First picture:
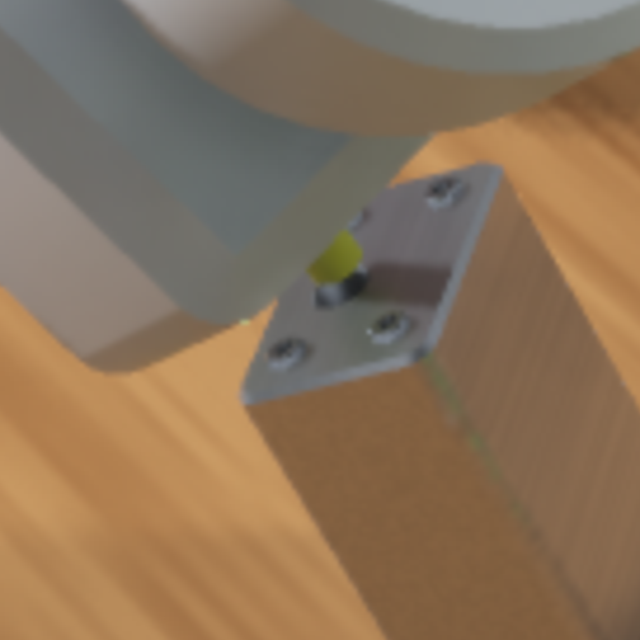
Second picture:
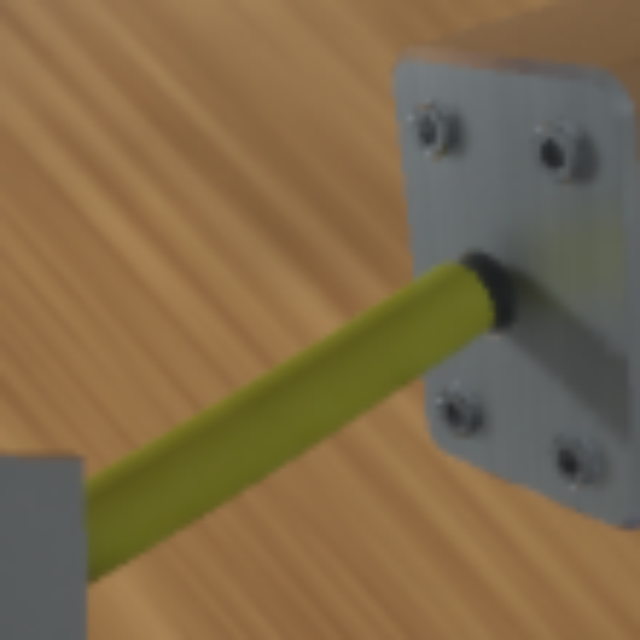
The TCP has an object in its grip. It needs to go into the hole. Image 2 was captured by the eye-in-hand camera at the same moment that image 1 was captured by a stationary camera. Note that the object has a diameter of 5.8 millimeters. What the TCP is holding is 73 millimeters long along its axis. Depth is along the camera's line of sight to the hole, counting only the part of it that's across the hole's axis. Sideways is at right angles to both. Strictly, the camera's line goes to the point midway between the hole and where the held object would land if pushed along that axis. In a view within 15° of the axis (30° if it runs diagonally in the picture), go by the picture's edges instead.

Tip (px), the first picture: (336, 263)
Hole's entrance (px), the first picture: (340, 287)
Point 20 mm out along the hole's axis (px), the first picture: (251, 138)
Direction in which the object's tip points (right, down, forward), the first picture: [0.38, 0.71, 0.60]
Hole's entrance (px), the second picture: (483, 293)
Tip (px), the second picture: (463, 297)
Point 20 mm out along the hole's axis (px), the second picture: (259, 390)
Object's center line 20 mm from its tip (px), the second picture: (240, 440)
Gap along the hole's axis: 2 mm
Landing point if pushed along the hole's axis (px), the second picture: (488, 286)
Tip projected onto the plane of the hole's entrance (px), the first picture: (347, 282)
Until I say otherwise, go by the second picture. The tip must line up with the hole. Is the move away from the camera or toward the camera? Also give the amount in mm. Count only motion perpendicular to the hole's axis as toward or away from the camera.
1 mm away
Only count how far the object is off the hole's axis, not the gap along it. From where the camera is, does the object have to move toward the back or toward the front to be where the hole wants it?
back
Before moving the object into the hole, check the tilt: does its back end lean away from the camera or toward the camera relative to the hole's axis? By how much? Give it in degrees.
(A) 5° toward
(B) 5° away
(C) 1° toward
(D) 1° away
B
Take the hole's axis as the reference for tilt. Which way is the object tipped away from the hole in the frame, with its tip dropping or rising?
rising
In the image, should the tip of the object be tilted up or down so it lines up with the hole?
down
